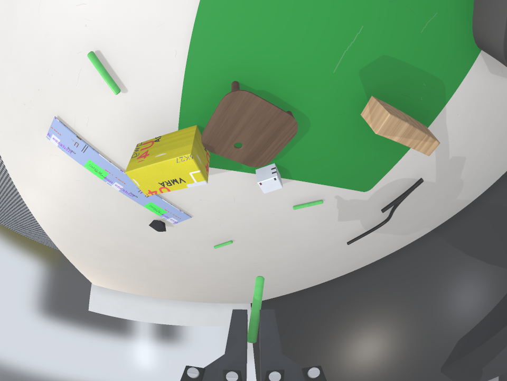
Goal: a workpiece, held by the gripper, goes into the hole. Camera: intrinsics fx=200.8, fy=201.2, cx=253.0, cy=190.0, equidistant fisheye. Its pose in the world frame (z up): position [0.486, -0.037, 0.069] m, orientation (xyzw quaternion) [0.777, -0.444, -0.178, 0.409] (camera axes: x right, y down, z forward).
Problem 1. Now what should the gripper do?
Tilt the workpiece's rear end 13 degrees to the right and 4 degrees away from the viewer, pivoting on its tip. Move the workpiece 6 mm to the left and 21 mm toward the viewer. Then slide it straight in.
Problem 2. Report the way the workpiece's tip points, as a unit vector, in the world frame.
[0.06, -0.22, -0.97]
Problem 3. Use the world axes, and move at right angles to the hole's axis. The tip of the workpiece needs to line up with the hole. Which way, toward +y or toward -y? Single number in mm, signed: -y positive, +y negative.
-17
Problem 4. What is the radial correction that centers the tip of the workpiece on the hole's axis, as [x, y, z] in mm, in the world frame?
[14.0, 17.1, 0.0]
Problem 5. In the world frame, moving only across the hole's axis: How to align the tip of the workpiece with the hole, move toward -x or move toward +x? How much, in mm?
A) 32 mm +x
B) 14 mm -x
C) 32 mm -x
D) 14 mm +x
D
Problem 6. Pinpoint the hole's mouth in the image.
[238, 146]
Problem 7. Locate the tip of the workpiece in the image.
[260, 276]
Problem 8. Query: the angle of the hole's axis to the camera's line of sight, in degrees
40
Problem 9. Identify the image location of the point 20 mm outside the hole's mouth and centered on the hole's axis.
[239, 167]
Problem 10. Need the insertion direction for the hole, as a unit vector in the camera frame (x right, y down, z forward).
[-0.09, -0.79, 0.60]
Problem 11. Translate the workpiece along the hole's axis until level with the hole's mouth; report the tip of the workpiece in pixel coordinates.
[249, 167]
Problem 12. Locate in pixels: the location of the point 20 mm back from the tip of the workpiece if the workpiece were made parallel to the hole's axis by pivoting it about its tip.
[264, 313]
